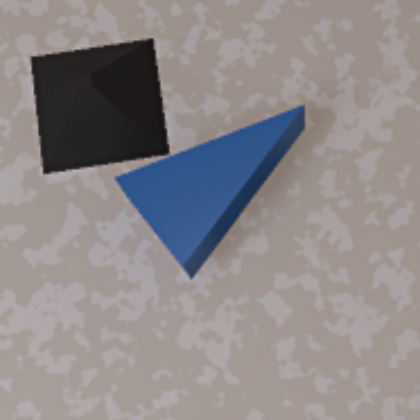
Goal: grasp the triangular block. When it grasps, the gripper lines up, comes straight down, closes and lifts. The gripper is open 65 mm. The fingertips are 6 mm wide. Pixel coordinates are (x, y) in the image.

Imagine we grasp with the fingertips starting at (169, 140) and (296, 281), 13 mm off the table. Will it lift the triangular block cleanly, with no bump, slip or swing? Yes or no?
Yes
